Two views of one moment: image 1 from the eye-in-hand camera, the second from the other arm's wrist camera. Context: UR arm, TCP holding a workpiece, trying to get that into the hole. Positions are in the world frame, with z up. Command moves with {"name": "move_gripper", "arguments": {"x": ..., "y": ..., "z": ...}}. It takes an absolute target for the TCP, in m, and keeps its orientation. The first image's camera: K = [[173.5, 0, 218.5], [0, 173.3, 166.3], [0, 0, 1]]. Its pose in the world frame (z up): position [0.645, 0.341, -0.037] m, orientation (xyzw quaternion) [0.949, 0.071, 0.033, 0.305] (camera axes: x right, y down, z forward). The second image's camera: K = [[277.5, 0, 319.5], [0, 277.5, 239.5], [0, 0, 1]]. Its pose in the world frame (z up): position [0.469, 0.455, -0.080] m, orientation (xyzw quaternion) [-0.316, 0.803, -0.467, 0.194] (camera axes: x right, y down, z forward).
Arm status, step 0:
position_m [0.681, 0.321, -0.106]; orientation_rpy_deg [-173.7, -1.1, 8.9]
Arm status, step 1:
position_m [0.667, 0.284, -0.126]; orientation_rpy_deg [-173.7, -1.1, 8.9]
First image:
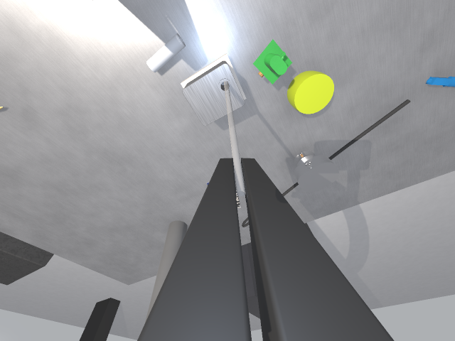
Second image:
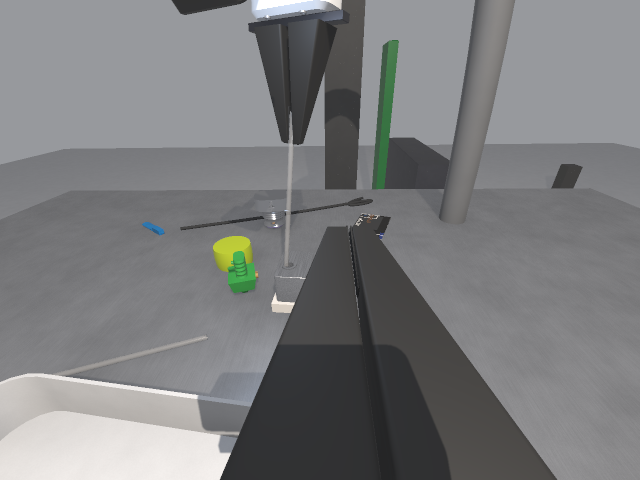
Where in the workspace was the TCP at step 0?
[0.681, 0.321, -0.106]

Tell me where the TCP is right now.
[0.667, 0.284, -0.126]

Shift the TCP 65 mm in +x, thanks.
{"name": "move_gripper", "arguments": {"x": 0.732, "y": 0.284, "z": -0.126}}
